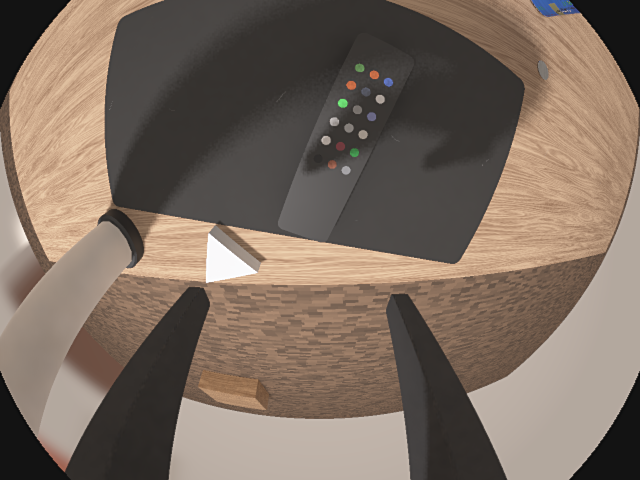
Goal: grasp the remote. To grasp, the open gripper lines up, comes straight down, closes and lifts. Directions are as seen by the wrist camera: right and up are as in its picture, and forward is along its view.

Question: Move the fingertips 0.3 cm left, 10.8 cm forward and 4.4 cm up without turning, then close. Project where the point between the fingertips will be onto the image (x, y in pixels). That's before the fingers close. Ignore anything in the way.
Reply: (304, 223)

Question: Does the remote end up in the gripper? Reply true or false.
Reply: false
